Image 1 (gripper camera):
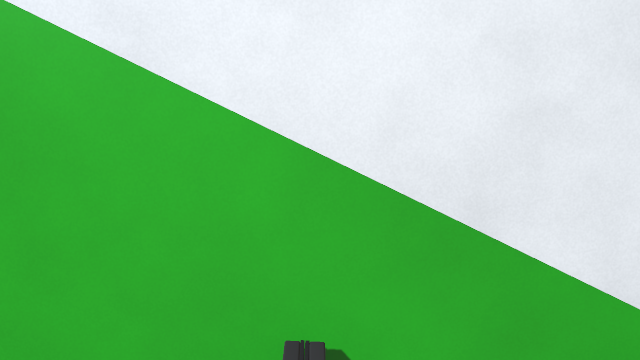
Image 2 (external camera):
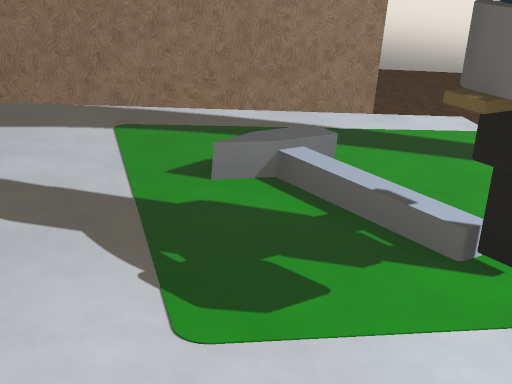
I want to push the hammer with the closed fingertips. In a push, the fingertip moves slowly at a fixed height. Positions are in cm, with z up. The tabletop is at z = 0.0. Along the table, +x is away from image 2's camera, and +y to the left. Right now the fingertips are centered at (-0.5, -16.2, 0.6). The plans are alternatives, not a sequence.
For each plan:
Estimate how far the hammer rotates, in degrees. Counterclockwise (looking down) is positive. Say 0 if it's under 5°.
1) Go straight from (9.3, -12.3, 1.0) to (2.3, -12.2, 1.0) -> -13
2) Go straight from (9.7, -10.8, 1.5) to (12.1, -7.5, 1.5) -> -12
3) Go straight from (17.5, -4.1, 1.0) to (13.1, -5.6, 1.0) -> 0
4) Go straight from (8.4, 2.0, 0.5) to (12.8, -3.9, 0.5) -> -7
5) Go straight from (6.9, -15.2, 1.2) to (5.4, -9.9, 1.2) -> -18
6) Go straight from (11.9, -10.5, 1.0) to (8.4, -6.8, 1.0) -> -35
